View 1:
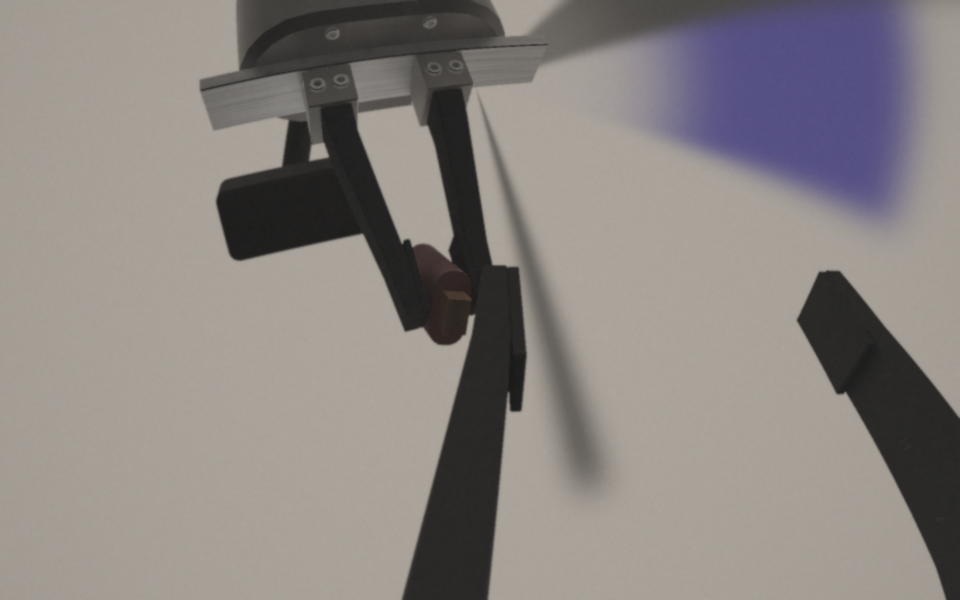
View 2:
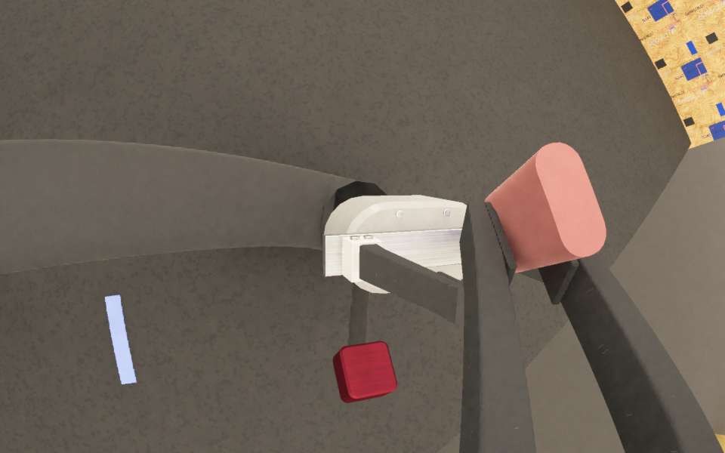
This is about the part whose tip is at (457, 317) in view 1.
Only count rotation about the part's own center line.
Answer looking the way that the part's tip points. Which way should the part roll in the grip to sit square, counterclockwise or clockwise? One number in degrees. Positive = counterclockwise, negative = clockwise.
-16

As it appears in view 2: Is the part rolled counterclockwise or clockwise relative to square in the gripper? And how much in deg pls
Counterclockwise, 16°

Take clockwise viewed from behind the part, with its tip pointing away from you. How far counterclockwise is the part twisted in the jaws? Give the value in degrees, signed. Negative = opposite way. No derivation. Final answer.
16

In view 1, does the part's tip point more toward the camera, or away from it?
Toward
